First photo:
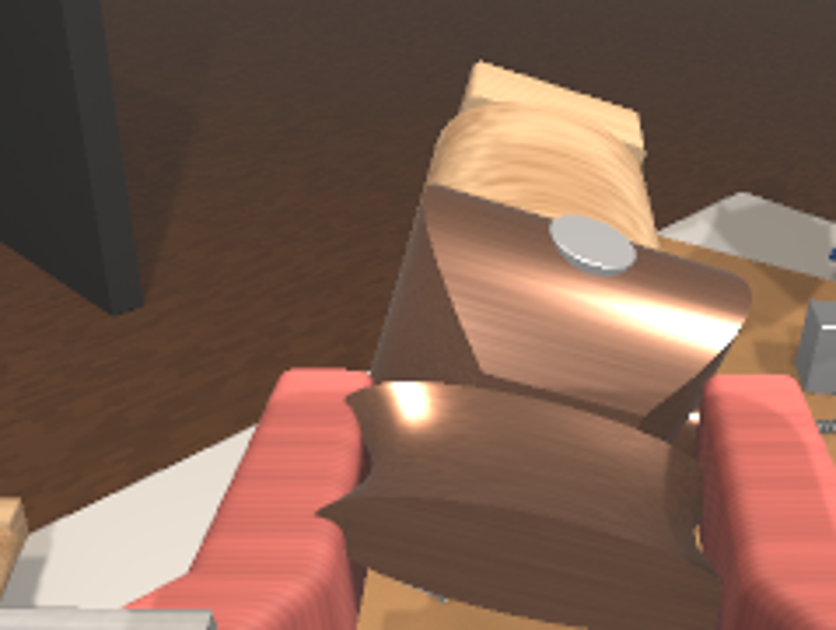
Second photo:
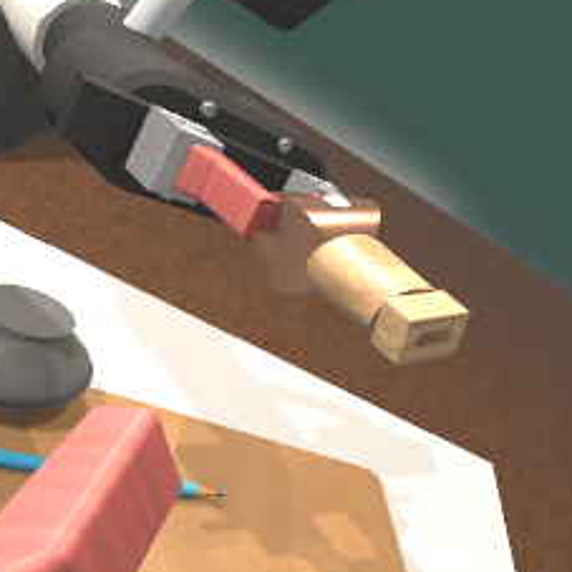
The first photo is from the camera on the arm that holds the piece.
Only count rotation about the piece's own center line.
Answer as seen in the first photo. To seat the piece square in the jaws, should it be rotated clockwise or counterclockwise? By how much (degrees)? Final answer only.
18 degrees counterclockwise

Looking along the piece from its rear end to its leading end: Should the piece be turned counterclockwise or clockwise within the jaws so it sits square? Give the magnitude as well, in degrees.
18 degrees counterclockwise

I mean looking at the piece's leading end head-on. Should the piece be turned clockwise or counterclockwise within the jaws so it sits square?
clockwise
